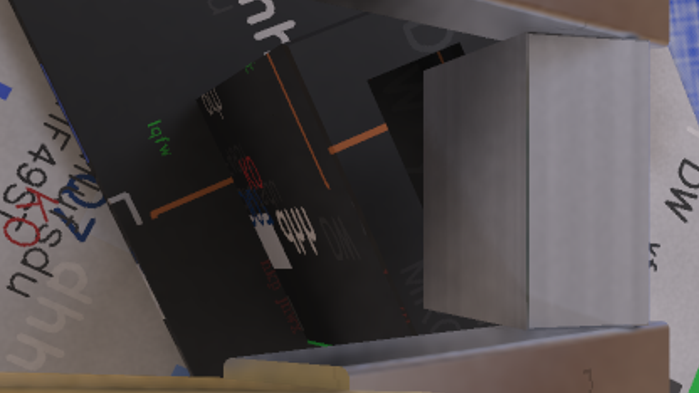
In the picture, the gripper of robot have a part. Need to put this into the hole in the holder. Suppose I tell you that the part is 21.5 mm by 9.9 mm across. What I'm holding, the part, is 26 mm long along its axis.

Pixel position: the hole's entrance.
(458, 163)
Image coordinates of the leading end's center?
(474, 190)
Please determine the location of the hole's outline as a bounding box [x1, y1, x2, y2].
[366, 42, 544, 286]
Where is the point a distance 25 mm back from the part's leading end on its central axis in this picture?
(585, 182)
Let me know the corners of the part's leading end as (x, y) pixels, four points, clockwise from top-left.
(422, 71), (524, 76), (524, 305), (422, 308)
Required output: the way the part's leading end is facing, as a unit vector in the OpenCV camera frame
[-0.41, -0.01, 0.91]
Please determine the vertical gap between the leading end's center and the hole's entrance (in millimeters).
11 mm
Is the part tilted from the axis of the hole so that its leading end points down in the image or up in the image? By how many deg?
Up, 1°
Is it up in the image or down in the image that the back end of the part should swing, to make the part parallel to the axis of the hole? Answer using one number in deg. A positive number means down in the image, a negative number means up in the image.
-1
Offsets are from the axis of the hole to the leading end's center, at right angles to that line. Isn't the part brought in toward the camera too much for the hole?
Yes
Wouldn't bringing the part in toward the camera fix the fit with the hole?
No
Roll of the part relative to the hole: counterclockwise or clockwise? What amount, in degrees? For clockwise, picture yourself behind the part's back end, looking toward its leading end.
Clockwise, 24°
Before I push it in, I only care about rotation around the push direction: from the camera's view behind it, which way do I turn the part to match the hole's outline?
Counterclockwise
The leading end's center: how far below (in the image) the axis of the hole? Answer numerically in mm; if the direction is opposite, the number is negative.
3
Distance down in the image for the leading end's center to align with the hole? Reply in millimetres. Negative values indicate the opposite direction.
-3
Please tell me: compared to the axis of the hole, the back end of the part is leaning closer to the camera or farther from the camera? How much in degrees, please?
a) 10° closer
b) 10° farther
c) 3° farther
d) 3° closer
d
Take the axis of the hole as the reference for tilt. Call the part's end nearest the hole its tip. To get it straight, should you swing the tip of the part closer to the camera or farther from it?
closer
